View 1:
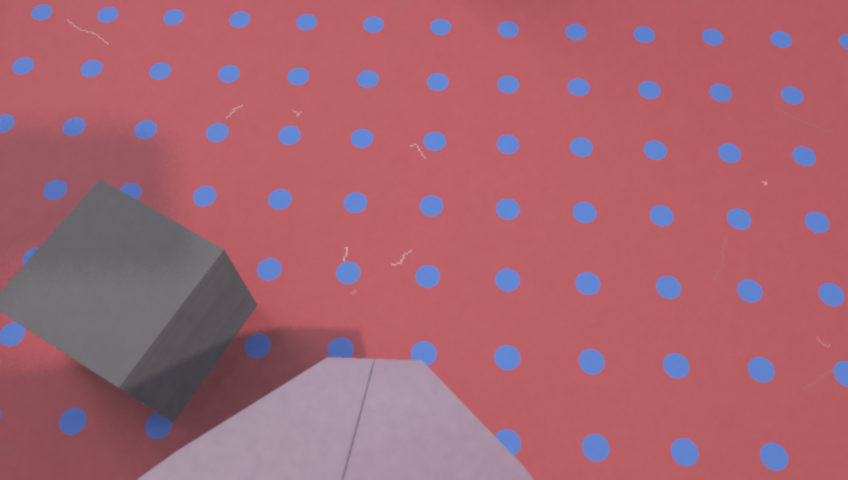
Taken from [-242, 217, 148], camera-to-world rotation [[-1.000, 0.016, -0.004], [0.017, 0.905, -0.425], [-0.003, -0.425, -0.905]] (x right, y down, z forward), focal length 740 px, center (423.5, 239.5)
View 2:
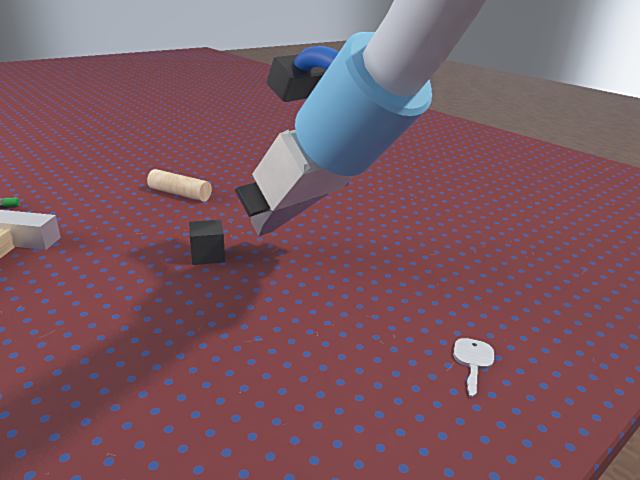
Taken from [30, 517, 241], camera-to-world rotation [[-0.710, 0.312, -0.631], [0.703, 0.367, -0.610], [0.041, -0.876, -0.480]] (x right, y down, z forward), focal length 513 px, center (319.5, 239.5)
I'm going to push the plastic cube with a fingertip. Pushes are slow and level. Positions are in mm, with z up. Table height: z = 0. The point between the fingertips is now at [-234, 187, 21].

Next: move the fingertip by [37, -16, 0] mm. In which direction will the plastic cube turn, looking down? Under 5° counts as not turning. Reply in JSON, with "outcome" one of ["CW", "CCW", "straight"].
{"outcome": "straight"}

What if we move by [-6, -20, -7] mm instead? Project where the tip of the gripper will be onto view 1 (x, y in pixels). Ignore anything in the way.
[409, 302]
